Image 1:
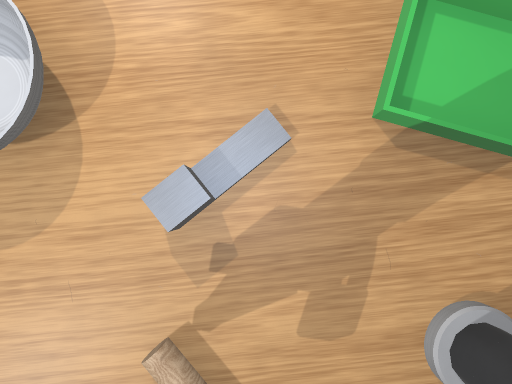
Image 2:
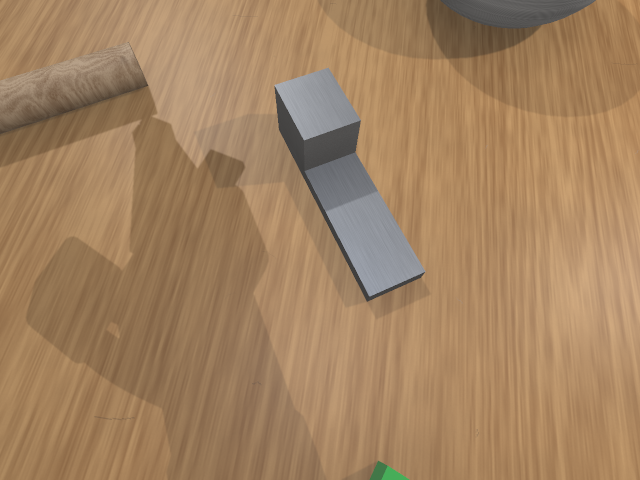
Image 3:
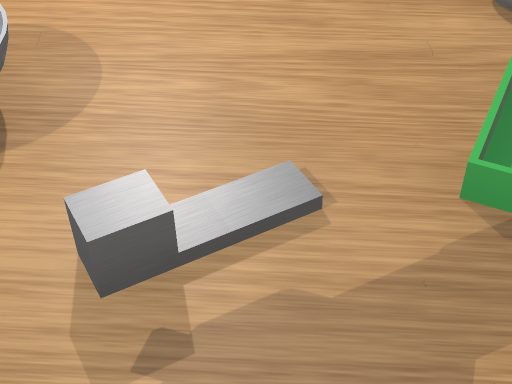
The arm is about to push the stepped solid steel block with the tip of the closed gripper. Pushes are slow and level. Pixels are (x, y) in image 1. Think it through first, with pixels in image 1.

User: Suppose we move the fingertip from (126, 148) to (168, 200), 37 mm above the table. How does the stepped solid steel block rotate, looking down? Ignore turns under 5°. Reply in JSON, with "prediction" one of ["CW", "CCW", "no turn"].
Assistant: Center of mass: (202, 182)
Looking along the push, its line passes 33 mm right of the center of mass.
Pushing on the right turns it counterclockwise.
Answer: {"prediction": "CCW"}
